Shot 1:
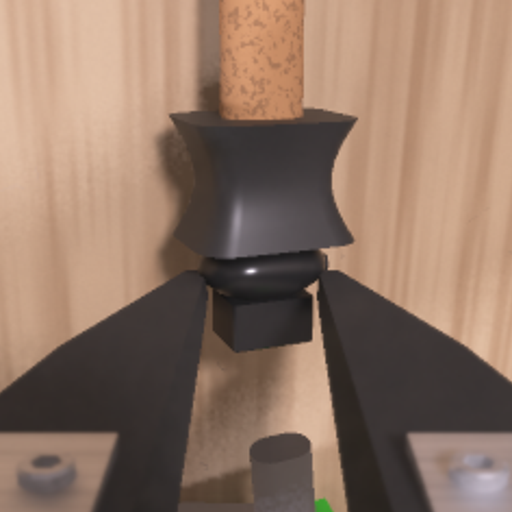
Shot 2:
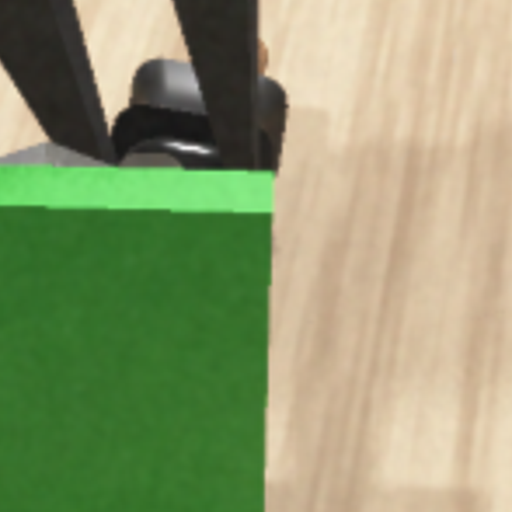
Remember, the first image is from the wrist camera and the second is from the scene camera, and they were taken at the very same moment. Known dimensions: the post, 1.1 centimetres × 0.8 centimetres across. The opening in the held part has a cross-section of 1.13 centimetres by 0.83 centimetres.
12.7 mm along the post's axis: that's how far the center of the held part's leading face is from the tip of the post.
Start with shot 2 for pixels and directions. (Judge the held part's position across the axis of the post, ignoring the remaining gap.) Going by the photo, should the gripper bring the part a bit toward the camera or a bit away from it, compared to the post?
A bit toward the camera, 17.0 mm.

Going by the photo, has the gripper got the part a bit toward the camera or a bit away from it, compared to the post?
A bit away from the camera, 17.0 mm.

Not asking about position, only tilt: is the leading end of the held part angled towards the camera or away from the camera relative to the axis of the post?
towards

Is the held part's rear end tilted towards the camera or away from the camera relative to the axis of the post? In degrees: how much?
away, 6°

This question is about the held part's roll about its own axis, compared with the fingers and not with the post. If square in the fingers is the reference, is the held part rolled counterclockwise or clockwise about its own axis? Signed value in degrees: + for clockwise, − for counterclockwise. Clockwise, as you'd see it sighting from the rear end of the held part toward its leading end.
-22

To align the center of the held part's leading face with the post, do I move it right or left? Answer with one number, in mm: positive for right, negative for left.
-4.2

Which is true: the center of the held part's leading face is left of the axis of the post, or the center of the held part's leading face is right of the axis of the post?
right

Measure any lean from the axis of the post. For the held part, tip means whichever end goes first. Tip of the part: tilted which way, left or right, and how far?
7° to the left

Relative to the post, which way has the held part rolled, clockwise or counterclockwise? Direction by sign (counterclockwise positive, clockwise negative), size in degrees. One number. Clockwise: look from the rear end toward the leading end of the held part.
6

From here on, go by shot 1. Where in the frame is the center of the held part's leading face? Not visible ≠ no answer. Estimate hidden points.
[262, 336]

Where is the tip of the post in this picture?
[280, 447]

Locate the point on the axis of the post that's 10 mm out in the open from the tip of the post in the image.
[276, 398]

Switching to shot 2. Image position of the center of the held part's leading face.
[171, 219]

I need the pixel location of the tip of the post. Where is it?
[150, 173]

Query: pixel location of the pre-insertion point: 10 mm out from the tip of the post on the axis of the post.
[153, 141]

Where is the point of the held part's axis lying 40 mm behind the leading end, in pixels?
[205, 125]

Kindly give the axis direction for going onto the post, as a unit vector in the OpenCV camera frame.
[-0.08, 0.57, -0.82]

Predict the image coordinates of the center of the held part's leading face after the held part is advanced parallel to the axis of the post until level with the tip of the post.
[167, 259]

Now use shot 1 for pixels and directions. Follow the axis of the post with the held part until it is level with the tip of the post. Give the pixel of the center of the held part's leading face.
[267, 394]

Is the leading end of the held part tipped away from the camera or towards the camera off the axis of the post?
towards

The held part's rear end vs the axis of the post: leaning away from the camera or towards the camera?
away

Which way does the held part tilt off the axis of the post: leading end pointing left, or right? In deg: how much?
left, 5°
